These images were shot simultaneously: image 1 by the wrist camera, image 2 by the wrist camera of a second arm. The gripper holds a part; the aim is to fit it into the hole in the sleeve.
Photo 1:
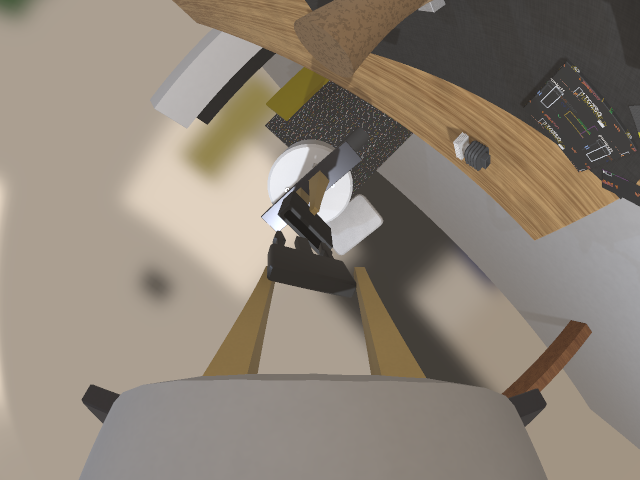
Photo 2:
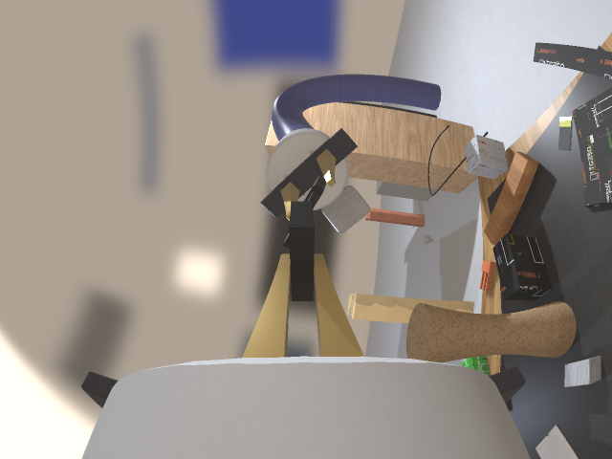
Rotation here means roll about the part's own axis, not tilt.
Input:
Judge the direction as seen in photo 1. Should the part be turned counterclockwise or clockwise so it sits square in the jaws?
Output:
Counterclockwise

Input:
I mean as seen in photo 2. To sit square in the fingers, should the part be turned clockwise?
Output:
Yes

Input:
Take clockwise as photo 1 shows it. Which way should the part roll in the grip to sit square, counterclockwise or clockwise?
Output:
Counterclockwise
